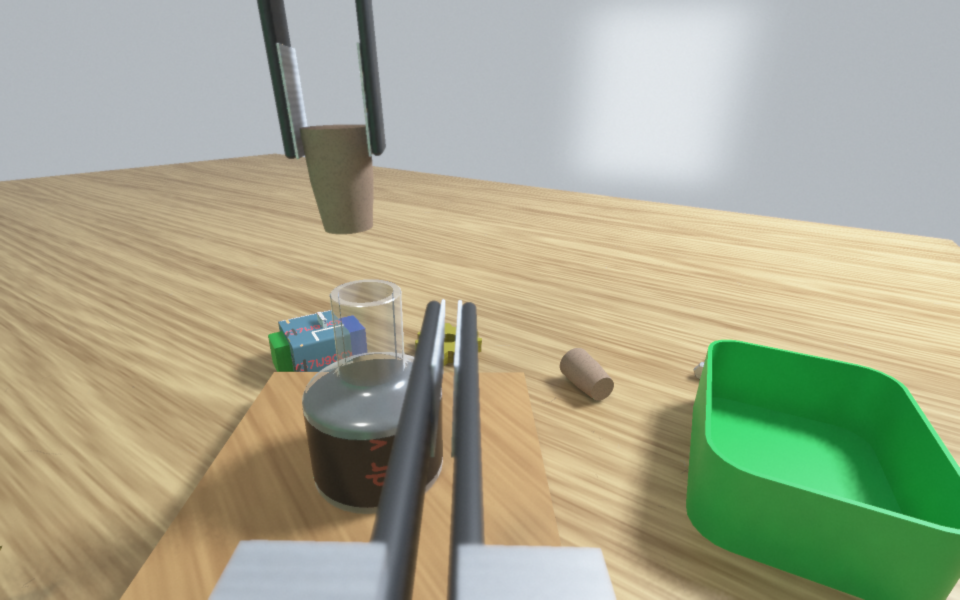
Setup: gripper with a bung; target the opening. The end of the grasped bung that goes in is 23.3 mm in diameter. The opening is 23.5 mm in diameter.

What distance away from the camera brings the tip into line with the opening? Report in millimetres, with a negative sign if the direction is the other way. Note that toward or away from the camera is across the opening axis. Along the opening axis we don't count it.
+5.3
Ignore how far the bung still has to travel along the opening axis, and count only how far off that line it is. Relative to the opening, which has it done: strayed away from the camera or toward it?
toward
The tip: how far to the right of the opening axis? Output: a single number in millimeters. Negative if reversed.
-4.5
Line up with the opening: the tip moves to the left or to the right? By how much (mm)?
4.5 mm right
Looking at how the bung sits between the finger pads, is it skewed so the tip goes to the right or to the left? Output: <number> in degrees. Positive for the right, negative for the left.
0
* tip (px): (349, 227)
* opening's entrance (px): (365, 291)
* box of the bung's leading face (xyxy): [324, 221, 372, 234]
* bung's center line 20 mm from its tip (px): (341, 176)
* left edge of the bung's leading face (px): (324, 229)
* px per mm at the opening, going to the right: 2.4
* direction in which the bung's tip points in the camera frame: [0.02, 0.91, 0.41]
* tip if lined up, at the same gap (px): (360, 223)
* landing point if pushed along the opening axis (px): (355, 297)
